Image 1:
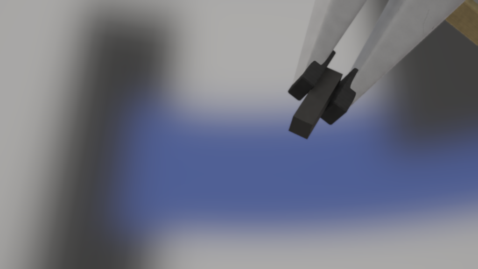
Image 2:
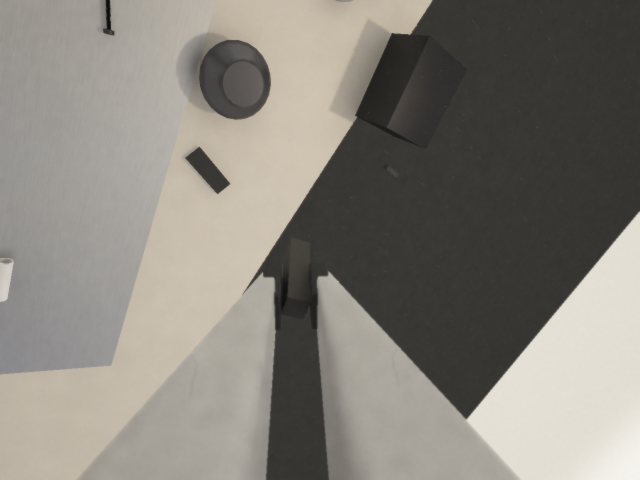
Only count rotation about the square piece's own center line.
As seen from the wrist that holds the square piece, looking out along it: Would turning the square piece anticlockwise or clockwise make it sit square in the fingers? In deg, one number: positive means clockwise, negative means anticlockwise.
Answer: -19
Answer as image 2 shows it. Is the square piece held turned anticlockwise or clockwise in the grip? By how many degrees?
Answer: Clockwise, 19°
